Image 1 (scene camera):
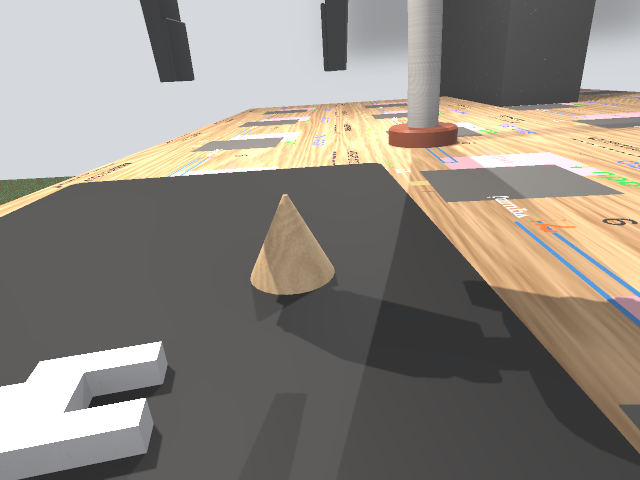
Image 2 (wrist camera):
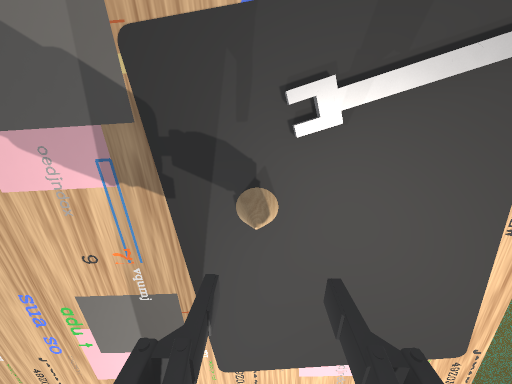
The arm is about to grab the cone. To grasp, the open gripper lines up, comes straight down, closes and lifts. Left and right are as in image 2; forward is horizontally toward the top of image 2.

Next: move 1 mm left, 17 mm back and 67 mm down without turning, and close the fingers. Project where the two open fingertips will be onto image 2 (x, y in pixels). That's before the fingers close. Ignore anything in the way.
[232, 244] and [301, 246]

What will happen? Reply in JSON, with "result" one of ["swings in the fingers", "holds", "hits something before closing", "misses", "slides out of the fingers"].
{"result": "misses"}
